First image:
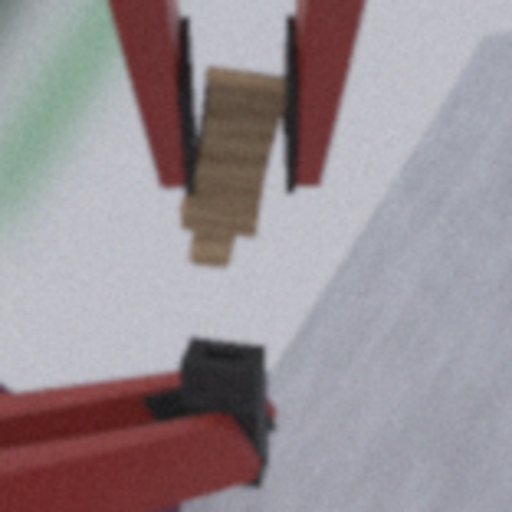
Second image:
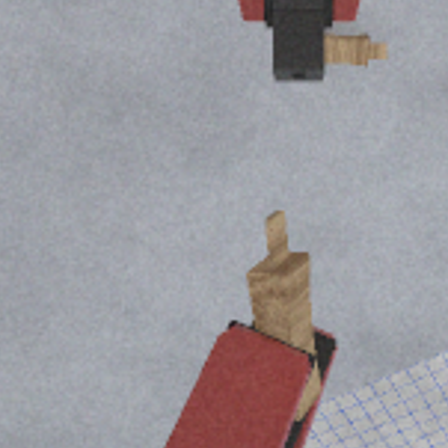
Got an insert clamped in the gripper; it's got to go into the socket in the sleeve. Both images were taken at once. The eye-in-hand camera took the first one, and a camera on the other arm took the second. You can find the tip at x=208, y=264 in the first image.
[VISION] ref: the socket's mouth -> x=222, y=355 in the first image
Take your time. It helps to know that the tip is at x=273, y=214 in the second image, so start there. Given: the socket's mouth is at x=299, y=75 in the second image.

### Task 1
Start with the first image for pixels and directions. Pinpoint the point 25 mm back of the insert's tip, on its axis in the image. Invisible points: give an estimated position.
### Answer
x=244, y=92

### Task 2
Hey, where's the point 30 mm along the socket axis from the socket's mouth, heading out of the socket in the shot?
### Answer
x=210, y=173

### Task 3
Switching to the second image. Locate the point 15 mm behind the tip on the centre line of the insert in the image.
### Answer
x=284, y=324

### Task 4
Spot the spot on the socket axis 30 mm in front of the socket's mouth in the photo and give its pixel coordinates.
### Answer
x=298, y=307

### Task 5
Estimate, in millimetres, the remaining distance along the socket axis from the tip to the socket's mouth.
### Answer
18.1 mm

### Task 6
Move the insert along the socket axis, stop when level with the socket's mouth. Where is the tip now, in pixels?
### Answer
x=274, y=75

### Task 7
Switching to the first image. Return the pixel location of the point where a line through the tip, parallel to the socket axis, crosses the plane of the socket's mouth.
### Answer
x=216, y=369

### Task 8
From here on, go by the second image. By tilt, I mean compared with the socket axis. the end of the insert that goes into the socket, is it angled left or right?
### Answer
left

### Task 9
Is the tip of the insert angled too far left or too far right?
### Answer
Too far left

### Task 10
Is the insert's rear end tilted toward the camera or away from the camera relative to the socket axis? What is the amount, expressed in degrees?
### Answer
Away, 12°

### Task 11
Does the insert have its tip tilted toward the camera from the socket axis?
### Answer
Yes

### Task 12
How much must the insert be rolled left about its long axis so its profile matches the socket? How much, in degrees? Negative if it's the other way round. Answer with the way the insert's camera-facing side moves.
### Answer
-19

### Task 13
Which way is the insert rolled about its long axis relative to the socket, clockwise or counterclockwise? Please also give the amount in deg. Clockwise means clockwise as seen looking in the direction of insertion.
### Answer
Counterclockwise, 19°

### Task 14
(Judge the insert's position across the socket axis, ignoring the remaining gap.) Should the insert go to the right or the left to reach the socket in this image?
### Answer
The right

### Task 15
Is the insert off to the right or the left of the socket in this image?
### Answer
The left
